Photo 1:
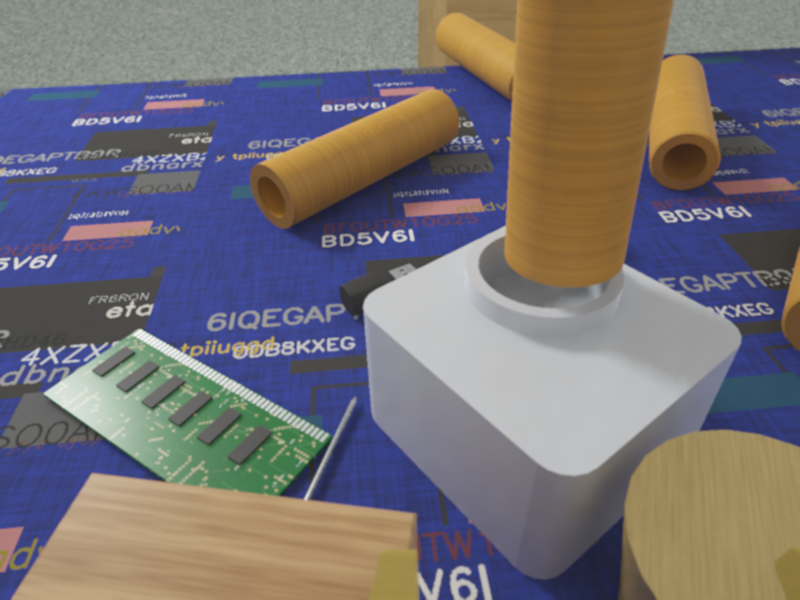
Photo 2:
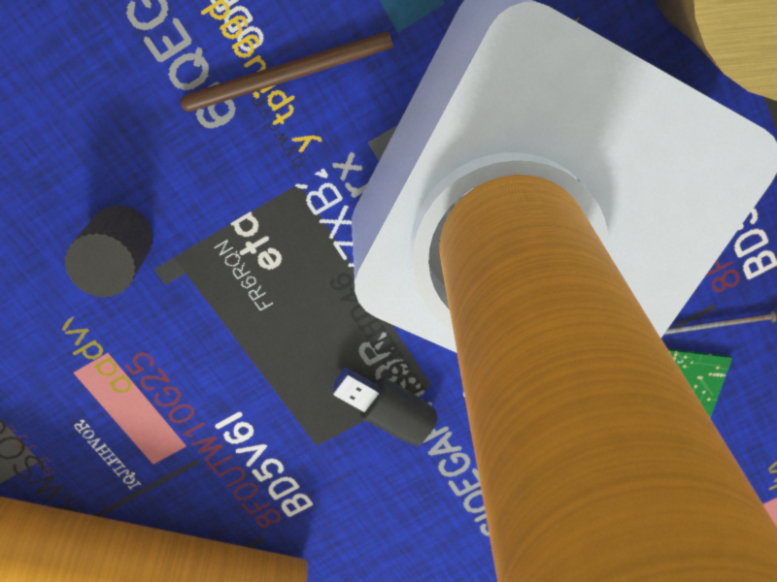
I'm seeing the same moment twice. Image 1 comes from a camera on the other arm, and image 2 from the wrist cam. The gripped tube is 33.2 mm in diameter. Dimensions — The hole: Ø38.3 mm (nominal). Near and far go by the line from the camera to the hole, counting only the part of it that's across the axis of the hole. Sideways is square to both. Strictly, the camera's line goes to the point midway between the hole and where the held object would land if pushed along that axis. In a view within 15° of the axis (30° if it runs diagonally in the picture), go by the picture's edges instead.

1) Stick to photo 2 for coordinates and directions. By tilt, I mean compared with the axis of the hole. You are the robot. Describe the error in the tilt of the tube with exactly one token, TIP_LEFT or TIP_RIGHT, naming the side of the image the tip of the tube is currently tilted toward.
TIP_RIGHT

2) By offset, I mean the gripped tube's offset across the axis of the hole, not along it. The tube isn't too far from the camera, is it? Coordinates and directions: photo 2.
No, it isn't.

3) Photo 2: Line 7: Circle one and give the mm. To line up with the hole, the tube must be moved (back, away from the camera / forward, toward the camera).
Back, away from the camera, 4.6 mm

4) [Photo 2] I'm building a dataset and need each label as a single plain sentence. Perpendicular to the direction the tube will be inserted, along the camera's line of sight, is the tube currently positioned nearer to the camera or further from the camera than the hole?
It is positioned nearer to the camera.

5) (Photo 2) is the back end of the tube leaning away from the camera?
yes
